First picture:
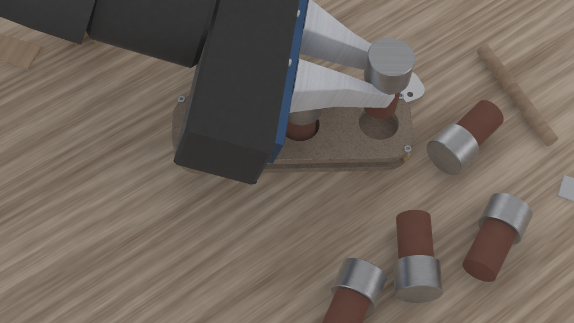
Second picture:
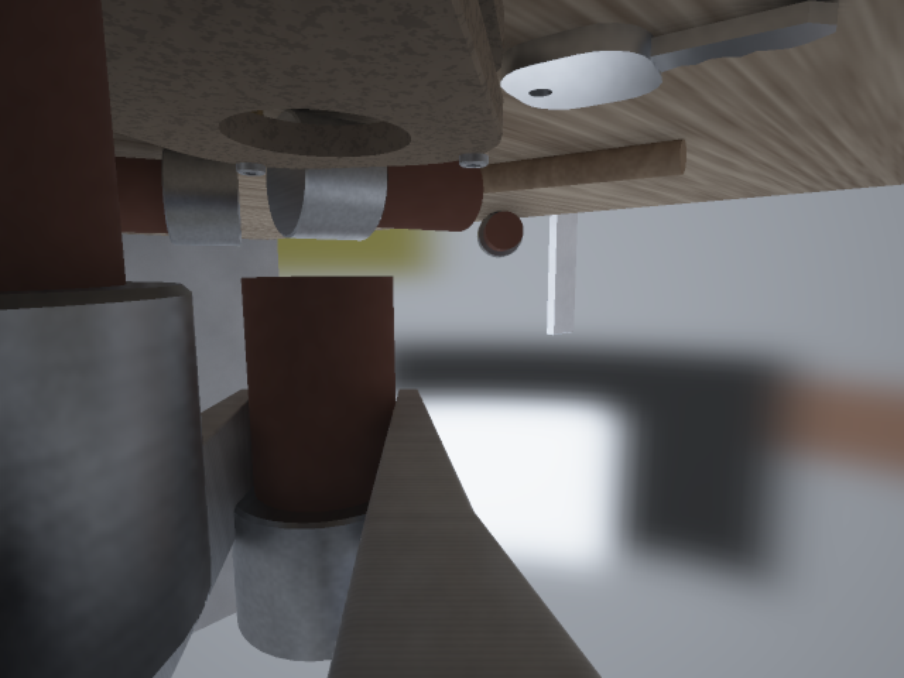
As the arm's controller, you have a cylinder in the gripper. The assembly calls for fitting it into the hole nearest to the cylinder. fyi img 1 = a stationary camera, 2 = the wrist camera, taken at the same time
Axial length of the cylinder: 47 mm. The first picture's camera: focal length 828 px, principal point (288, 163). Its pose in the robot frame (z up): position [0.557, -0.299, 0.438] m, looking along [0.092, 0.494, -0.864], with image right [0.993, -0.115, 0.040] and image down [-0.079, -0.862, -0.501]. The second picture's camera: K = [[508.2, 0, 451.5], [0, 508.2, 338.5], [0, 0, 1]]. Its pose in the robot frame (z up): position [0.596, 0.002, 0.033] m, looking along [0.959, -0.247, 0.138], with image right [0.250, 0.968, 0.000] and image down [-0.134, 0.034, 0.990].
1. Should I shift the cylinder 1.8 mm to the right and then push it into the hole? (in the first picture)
Yes. It's already straight, so go ahead.
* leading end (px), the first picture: (379, 105)
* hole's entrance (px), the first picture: (378, 122)
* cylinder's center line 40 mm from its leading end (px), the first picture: (389, 63)
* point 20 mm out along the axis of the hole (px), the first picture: (383, 104)
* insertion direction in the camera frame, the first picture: [-0.04, 0.50, 0.86]
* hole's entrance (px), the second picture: (319, 137)
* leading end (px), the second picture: (319, 277)
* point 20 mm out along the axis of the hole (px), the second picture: (324, 287)
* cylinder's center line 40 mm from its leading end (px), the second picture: (331, 552)
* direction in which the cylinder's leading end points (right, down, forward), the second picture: [-0.01, -0.99, -0.14]
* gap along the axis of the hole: 18.6 mm
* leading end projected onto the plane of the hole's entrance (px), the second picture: (314, 133)
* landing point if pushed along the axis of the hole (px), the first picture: (375, 122)
